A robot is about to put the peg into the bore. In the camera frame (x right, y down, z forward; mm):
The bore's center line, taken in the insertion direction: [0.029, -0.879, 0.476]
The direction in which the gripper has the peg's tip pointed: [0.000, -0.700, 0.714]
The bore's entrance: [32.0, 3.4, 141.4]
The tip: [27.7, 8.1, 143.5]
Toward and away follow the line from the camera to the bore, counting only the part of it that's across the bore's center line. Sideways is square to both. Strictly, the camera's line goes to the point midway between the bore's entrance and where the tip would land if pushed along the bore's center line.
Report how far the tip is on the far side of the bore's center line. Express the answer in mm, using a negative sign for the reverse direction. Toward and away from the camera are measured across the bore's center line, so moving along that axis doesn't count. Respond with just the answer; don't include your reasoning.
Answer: 3

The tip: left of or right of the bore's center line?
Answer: left

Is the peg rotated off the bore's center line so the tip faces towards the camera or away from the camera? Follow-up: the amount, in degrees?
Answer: away, 16°

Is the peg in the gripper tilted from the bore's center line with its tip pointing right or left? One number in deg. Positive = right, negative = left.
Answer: -5
